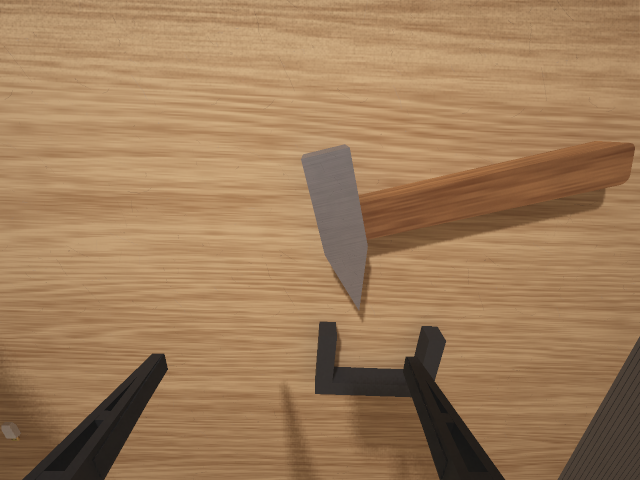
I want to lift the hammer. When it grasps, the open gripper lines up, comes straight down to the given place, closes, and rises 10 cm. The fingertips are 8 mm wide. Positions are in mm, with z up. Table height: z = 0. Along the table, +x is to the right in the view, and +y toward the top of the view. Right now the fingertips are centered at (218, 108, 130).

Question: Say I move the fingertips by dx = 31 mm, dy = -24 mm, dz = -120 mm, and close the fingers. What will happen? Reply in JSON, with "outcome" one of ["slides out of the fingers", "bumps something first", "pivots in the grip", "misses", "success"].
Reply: {"outcome": "pivots in the grip"}

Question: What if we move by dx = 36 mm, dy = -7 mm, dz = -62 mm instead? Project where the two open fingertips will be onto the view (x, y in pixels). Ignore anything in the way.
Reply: (276, 292) and (431, 295)

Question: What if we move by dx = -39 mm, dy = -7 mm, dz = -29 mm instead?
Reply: (119, 328) and (311, 330)

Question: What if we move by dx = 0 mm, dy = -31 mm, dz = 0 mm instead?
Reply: (180, 413) and (396, 415)

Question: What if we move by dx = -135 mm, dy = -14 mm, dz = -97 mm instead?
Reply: (50, 276) and (184, 278)

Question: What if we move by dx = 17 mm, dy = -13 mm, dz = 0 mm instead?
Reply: (212, 384) and (439, 386)

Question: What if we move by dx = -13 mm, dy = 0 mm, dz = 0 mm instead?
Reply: (133, 361) and (372, 364)

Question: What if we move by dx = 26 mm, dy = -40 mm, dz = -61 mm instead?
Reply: (262, 336) and (409, 338)
